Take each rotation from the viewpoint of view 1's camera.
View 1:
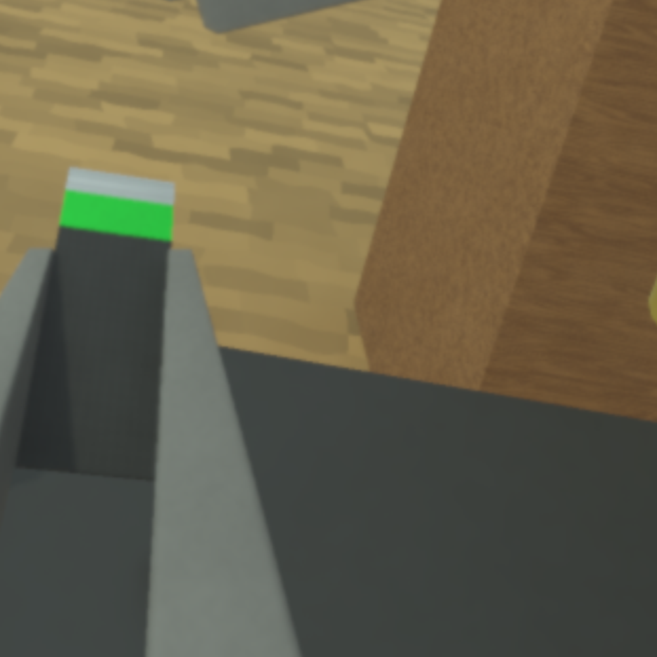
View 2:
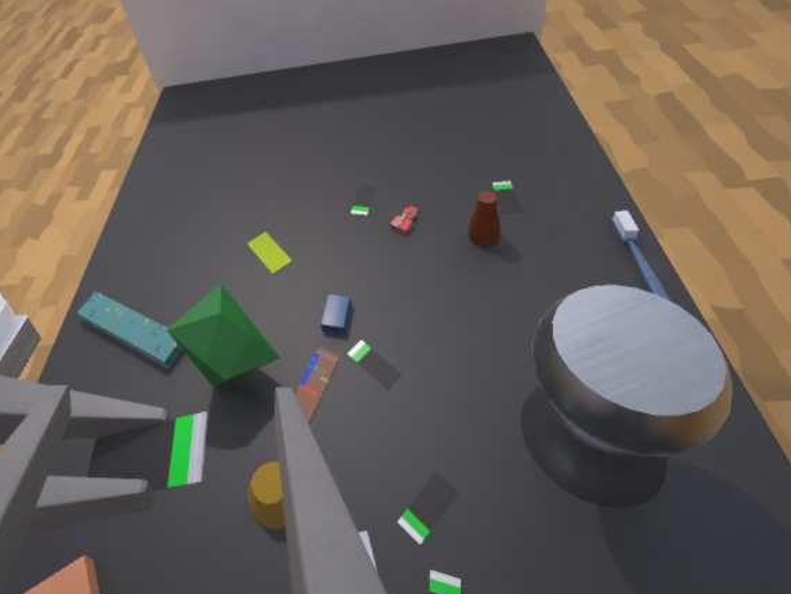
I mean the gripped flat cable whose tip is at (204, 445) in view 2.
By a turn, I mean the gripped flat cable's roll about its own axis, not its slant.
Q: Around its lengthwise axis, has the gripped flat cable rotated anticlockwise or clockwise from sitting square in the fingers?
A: clockwise

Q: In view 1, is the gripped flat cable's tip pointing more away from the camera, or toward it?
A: away
